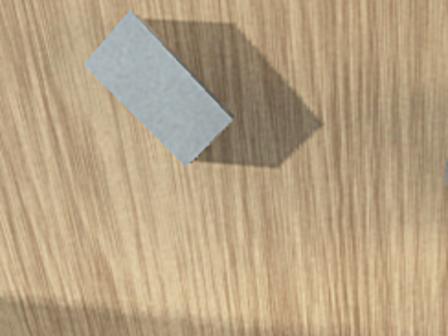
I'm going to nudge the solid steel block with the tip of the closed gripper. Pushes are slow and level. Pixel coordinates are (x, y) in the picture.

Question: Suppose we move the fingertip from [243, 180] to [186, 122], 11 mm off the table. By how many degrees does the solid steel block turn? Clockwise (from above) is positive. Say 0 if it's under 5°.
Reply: 0
